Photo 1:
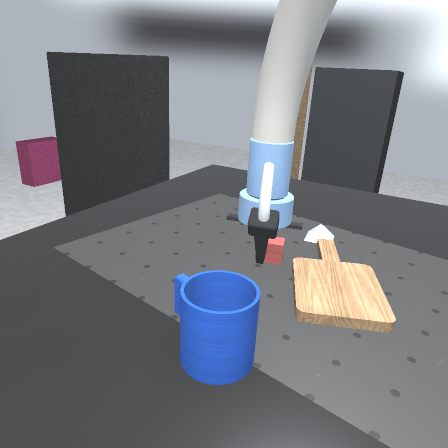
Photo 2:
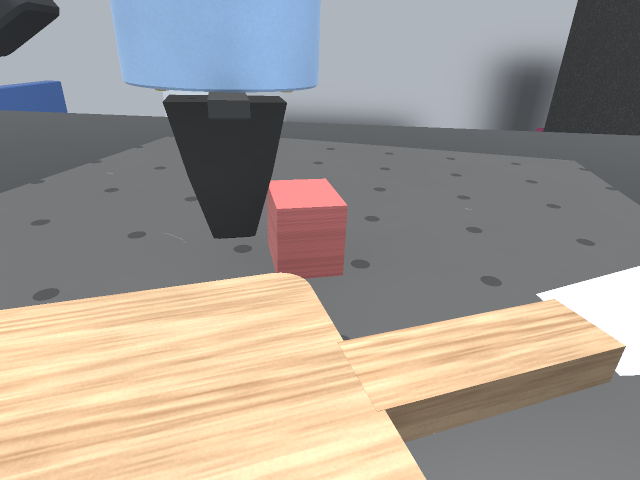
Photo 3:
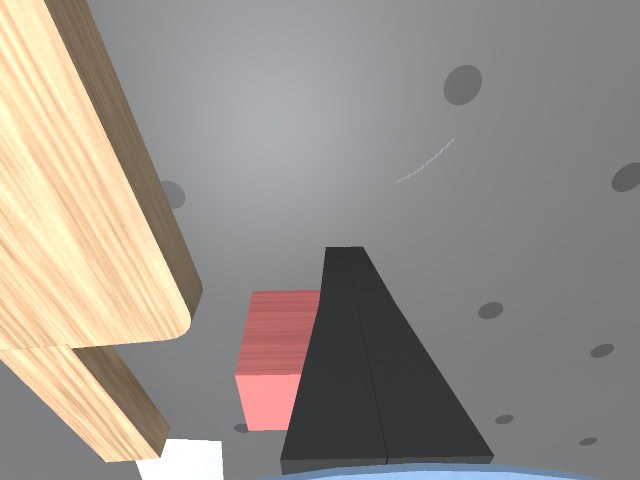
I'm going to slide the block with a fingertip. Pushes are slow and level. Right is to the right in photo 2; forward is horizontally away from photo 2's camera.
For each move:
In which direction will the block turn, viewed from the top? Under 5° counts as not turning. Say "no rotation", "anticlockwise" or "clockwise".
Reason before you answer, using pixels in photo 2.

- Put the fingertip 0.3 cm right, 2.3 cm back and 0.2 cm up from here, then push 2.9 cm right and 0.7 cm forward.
Center of mass: (303, 226)
Path: (231, 252) to (300, 247)
Looking along the push, its line passes 1.2 cm right of the center of mass.
Pushing on the right turns it counterclockwise.
Answer: anticlockwise
